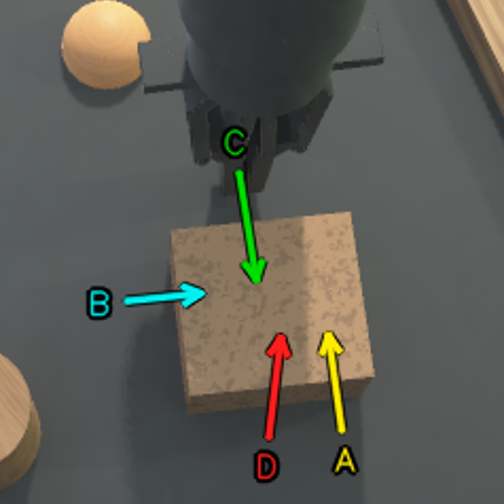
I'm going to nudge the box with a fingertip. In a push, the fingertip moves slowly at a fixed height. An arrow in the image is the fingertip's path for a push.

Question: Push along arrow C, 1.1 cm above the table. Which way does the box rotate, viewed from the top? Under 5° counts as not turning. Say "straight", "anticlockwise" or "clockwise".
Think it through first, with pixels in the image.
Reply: The push goes from (239, 173) to (256, 279).
In the image, it goes mostly down.
The center of mass is at (267, 314). Projected to the push's height, it's at (265, 320).
The push's line passes through the center of mass.
Pushing down, through the center of mass, slides it with almost no turn.
Answer: straight
